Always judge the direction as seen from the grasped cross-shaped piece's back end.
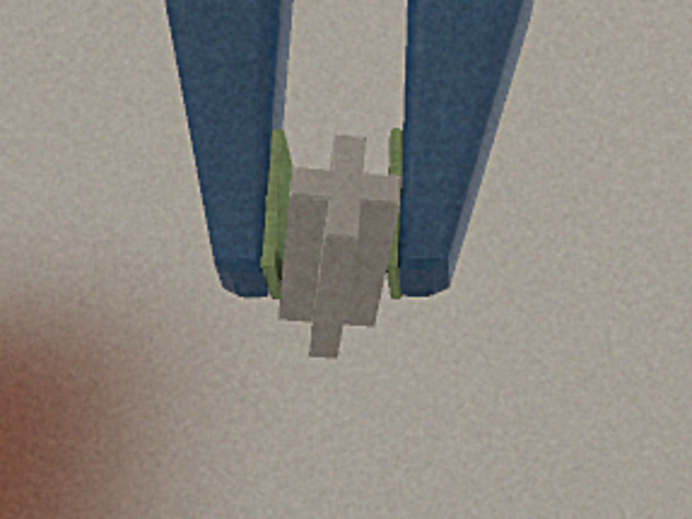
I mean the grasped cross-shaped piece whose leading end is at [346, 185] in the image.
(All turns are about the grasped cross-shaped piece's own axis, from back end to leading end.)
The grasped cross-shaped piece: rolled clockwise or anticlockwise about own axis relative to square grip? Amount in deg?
Anticlockwise, 1.8°
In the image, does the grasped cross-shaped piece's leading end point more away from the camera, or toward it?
Toward
